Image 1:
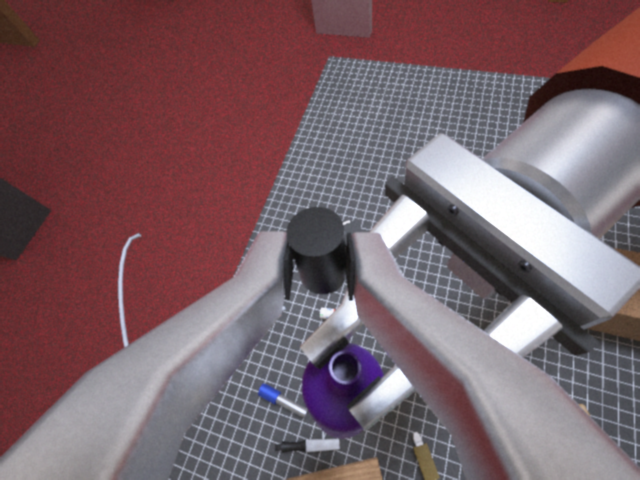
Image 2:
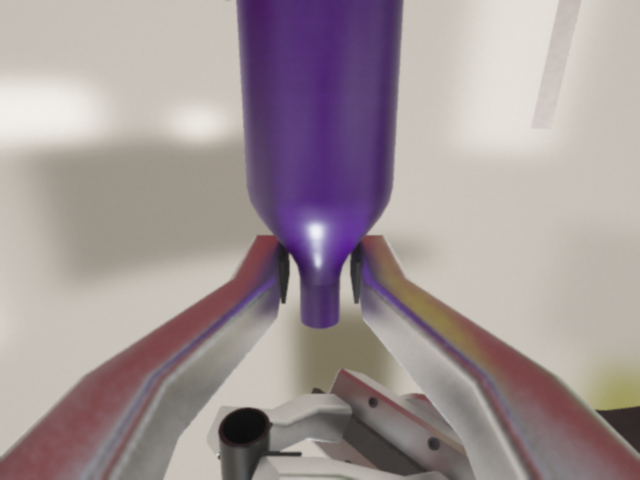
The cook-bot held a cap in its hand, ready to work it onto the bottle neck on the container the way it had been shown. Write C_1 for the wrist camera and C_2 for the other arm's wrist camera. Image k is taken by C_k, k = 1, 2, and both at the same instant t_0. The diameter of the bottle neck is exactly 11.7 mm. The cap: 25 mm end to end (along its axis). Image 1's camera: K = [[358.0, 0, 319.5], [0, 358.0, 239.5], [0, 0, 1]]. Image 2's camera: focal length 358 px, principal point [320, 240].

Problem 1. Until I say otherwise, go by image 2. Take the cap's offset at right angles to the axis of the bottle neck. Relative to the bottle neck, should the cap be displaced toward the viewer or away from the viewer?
Away from the viewer
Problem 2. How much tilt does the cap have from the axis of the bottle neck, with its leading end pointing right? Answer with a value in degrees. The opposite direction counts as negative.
2
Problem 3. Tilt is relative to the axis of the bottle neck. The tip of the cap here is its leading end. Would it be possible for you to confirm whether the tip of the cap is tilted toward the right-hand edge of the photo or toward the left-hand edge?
It is tilted toward the right-hand edge.
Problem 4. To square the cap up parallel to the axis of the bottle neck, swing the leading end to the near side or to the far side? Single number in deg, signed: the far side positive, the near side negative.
3
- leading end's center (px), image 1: [323, 272]
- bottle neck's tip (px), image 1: [345, 367]
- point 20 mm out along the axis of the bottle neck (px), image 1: [346, 353]
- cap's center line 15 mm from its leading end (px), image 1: [318, 250]
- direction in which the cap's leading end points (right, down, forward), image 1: [0.09, 0.51, 0.86]
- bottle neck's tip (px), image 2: [320, 319]
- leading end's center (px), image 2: [244, 425]
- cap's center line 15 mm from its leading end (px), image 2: [246, 464]
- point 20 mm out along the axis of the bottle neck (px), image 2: [319, 376]
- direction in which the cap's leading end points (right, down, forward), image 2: [0.03, -0.95, -0.32]
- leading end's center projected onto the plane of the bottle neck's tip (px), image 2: [238, 336]
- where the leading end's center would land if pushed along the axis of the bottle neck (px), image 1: [325, 305]
